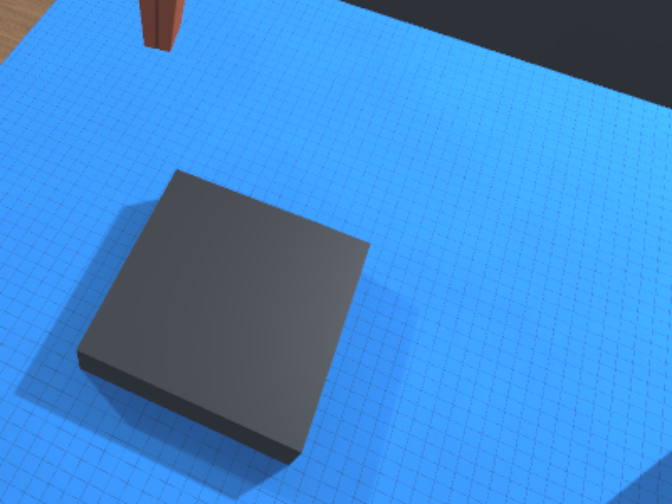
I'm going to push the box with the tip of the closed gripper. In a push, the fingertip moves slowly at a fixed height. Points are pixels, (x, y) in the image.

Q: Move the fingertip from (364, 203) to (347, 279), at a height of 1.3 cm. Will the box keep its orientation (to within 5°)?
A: No.
